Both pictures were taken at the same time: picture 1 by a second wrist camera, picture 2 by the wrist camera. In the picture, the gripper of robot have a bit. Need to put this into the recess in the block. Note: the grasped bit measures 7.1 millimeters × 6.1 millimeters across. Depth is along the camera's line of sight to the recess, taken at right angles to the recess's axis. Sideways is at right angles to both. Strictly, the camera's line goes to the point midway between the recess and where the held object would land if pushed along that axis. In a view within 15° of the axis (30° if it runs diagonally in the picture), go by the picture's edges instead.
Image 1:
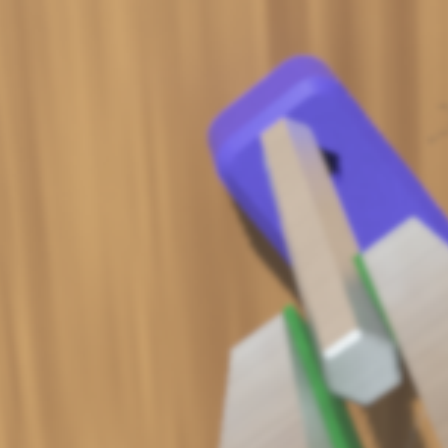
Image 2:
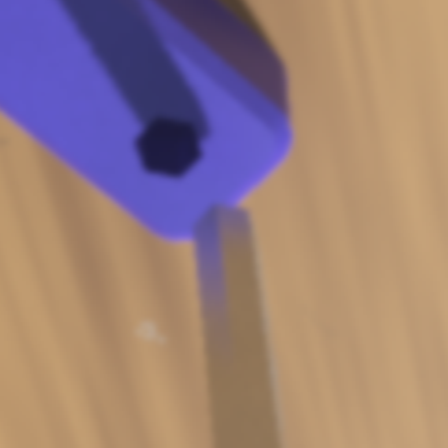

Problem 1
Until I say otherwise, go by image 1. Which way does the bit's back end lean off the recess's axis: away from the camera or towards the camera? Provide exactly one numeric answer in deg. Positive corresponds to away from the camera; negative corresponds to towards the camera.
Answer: -2

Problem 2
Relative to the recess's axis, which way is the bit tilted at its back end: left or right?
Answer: left

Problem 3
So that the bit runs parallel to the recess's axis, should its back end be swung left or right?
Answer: right

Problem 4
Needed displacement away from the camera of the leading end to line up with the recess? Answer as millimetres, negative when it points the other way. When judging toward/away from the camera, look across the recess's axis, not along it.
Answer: 8

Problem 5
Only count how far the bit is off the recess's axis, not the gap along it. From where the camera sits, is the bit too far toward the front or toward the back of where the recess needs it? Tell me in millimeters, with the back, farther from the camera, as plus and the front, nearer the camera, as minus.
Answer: -8 mm
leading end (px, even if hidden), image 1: (286, 143)
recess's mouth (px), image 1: (315, 172)
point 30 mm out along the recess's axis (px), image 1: (353, 243)
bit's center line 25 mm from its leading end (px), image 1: (304, 196)
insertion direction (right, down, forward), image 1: [0.01, -0.36, 0.93]
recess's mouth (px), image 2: (168, 147)
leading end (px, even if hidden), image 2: (225, 229)
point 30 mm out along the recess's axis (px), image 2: (165, 302)
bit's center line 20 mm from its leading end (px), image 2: (237, 337)
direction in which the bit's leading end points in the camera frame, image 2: [-0.09, -0.67, 0.74]
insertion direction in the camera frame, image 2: [-0.04, -0.66, 0.75]
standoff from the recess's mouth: 8 mm
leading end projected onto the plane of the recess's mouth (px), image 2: (224, 192)
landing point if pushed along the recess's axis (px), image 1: (278, 128)

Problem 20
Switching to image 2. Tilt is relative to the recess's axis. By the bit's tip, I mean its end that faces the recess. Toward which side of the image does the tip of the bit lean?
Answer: Left

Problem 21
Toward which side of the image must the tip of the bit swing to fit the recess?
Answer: Right
